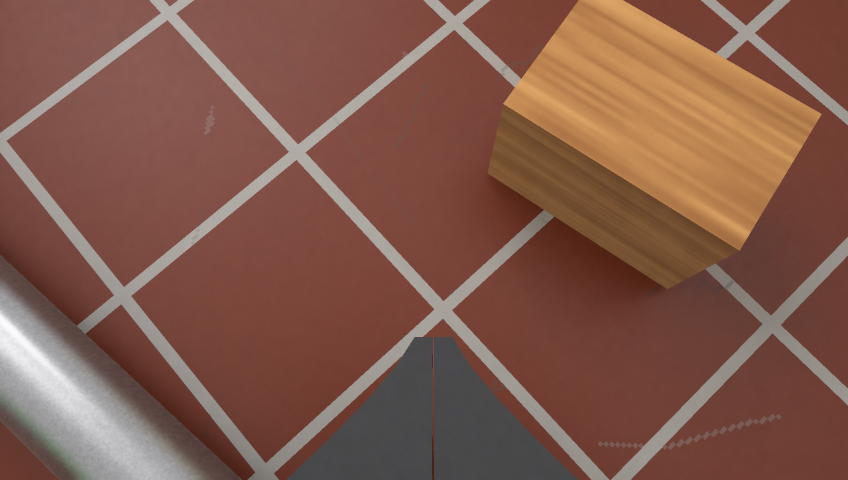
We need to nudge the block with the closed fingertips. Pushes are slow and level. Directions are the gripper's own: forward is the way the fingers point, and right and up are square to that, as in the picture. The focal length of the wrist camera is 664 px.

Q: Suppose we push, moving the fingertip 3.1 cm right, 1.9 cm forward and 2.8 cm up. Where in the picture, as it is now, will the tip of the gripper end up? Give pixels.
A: (615, 167)

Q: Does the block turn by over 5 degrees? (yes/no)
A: no
